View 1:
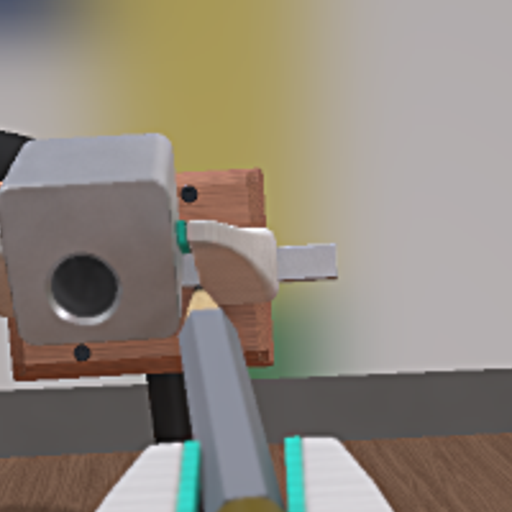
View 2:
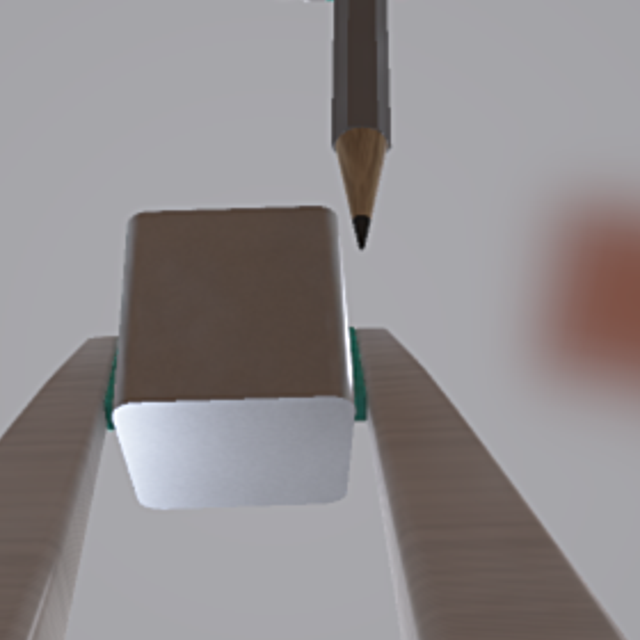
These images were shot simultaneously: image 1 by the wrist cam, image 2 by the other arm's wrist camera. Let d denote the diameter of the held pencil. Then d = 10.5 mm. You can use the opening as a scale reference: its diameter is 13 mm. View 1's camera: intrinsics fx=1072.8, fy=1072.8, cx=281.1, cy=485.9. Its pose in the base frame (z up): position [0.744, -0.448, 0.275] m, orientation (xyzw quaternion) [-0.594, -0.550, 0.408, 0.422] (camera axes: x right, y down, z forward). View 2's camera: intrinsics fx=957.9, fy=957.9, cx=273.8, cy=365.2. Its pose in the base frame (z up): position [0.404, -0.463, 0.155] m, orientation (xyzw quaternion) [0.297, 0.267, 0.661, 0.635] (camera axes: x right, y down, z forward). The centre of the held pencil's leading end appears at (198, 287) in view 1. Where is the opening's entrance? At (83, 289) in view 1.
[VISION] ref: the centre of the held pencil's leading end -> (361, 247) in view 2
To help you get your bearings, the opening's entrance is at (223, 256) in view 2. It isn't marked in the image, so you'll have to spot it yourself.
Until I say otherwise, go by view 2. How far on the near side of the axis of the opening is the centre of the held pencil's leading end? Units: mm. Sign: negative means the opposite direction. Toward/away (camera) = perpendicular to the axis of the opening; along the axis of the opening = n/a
0.2
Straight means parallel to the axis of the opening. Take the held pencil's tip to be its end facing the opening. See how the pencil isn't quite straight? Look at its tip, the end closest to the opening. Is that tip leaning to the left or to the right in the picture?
Left
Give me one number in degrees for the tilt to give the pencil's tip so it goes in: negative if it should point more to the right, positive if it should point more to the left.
-4°
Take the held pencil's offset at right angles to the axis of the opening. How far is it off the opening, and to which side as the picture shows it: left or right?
22.4 mm to the right
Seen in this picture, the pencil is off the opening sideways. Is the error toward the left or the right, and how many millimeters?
Toward the right, 22.4 mm
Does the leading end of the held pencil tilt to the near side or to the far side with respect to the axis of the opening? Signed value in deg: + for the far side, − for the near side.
0
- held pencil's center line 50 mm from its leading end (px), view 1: (221, 399)
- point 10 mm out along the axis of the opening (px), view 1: (78, 308)
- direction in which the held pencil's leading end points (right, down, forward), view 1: [-0.14, -0.51, 0.85]
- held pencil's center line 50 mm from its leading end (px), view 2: (360, 47)
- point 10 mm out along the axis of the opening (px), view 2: (223, 210)
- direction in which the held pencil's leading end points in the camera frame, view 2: [-0.05, 0.83, -0.55]
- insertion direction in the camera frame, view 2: [0.03, 0.83, -0.55]
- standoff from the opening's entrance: 0.2 mm
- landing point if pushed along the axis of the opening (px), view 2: (361, 248)
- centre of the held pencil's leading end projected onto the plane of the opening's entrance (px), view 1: (198, 286)
